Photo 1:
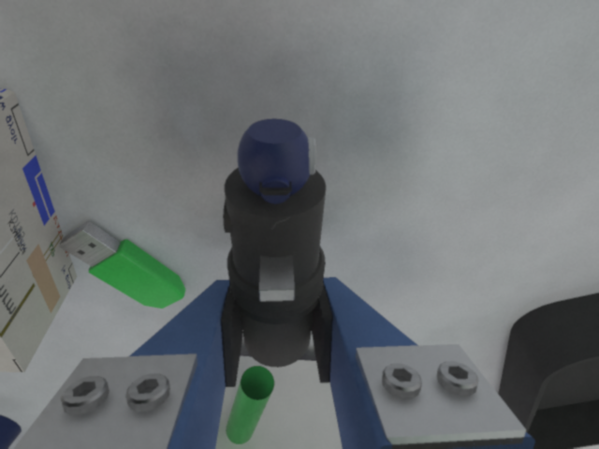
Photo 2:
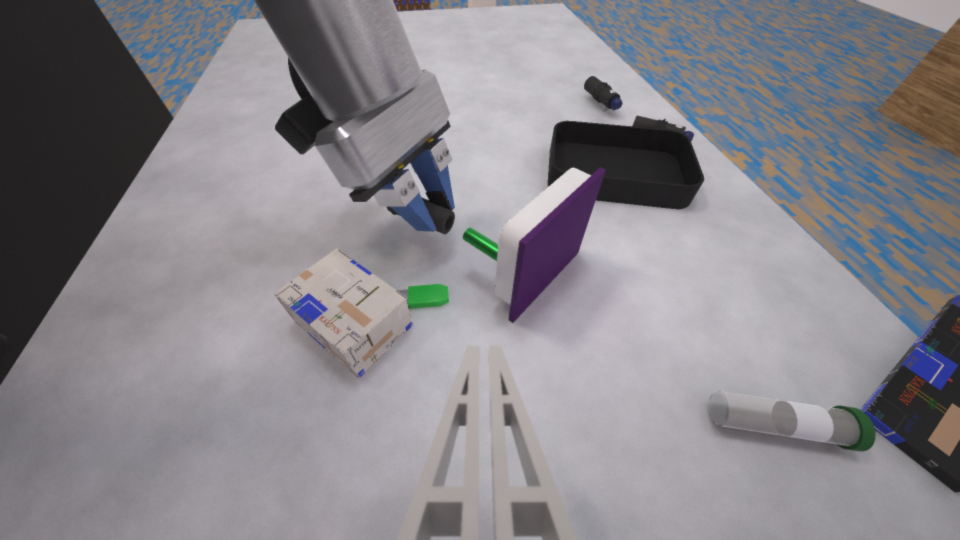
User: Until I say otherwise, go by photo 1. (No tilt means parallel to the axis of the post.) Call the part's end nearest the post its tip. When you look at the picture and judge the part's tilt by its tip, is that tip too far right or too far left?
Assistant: The tip is too far right.
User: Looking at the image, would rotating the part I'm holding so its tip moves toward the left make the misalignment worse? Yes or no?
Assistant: No
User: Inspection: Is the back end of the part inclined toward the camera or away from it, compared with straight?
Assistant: The back end is inclined 5° toward the camera.
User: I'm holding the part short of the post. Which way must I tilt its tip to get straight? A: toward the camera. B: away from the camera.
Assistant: A
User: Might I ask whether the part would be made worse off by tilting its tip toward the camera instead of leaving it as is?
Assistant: No
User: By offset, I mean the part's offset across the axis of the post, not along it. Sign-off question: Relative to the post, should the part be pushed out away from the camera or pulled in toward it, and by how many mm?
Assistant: In toward the camera, 4 mm
